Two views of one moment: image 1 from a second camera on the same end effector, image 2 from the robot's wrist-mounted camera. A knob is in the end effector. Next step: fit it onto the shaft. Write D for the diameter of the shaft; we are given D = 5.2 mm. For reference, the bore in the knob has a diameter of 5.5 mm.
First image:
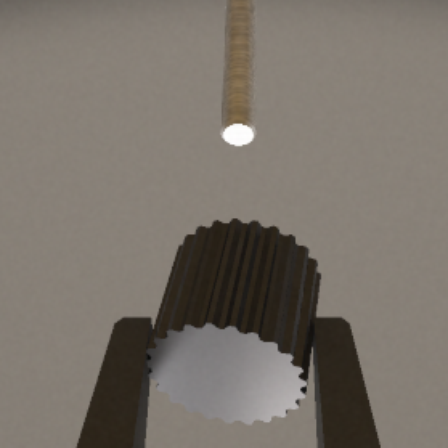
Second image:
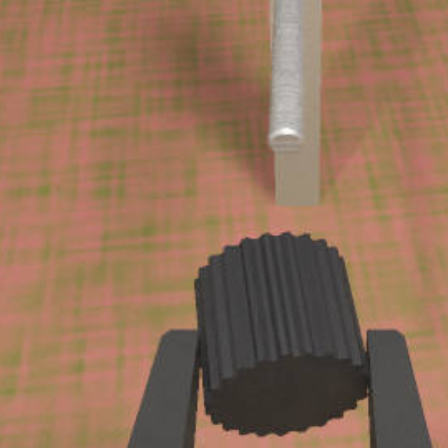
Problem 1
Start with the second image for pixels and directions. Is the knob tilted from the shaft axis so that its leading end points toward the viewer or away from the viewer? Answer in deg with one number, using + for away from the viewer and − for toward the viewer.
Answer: -3
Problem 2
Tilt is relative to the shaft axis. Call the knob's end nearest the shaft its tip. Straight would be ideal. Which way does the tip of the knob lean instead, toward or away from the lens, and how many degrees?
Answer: Toward the lens, 3°
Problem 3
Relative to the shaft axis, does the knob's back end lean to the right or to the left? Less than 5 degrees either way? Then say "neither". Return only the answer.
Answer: Right
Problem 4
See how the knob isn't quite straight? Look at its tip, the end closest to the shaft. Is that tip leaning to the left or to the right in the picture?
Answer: Left
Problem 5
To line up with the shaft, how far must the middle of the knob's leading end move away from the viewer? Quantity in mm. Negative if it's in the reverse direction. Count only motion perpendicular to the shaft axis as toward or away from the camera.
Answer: 0.6
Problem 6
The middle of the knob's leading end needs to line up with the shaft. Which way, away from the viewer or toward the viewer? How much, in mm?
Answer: 0.6 mm away
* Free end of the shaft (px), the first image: (238, 134)
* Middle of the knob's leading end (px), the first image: (247, 270)
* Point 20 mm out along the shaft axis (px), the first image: (236, 244)
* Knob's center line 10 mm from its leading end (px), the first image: (233, 336)
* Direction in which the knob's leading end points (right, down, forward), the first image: [0.16, -0.59, 0.79]
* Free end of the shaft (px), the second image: (286, 144)
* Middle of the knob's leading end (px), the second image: (270, 278)
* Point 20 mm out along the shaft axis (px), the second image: (283, 257)
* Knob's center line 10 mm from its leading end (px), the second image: (282, 352)
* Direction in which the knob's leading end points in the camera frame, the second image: [-0.16, -0.69, 0.71]
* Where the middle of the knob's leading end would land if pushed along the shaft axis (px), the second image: (275, 141)
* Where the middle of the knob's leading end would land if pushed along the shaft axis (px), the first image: (248, 137)
